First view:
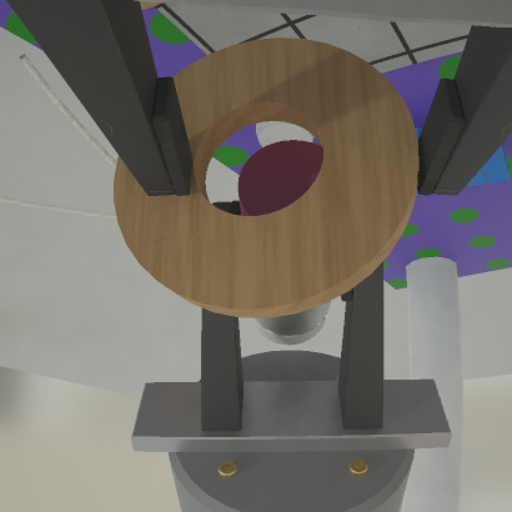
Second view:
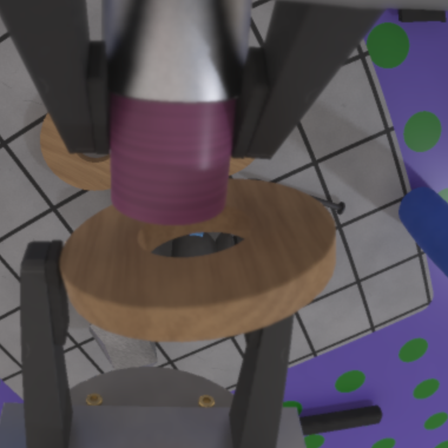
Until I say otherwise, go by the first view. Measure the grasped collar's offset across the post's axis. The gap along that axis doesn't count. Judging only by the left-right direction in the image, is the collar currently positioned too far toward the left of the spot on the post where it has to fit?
Yes
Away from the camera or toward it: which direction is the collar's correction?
Away from the camera.
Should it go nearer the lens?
No
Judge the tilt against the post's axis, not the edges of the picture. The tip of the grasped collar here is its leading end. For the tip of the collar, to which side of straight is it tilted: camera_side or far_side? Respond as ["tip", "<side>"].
["tip", "far_side"]
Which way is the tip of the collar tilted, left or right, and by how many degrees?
Right, 12 degrees
